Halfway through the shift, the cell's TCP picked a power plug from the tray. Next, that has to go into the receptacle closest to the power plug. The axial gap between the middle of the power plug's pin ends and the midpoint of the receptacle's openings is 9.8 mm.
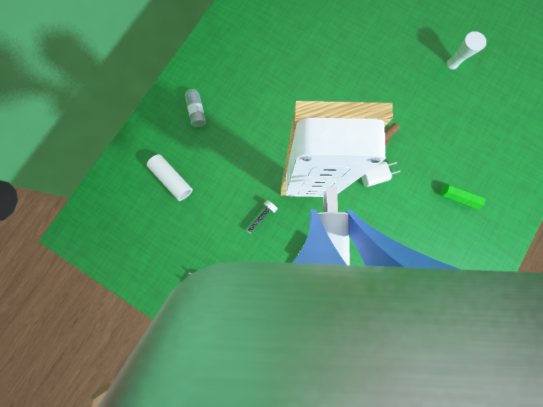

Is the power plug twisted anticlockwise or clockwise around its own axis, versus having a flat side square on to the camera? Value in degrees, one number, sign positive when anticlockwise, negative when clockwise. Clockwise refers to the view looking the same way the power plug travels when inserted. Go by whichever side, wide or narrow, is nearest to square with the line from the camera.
-11.1
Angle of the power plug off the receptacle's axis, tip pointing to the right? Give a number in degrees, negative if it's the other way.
-0.7
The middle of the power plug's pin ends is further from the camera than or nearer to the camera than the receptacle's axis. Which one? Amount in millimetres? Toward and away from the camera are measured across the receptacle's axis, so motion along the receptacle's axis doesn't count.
Can't tell exactly from this view: somewhere between 2 mm further and 13 mm further. I'd look again from closer, or from another side.
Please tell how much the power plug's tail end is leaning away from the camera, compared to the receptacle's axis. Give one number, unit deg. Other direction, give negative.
0.2
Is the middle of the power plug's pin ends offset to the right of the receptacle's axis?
Yes
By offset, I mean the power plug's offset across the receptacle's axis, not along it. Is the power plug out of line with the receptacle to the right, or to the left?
right
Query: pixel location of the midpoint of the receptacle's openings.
x=327, y=172
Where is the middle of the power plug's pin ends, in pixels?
x=329, y=188
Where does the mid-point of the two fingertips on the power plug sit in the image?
x=330, y=217
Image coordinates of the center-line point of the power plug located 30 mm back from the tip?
x=330, y=235
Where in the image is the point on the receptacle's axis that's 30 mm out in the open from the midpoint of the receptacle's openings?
x=328, y=219
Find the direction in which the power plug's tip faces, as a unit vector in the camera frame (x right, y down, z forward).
[0.01, -0.99, 0.14]
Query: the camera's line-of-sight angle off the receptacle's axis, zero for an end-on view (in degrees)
75.4 degrees
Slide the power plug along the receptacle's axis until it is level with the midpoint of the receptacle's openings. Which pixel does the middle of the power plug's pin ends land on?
x=329, y=174
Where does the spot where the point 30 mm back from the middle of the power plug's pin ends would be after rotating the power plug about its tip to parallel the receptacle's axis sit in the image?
x=330, y=235
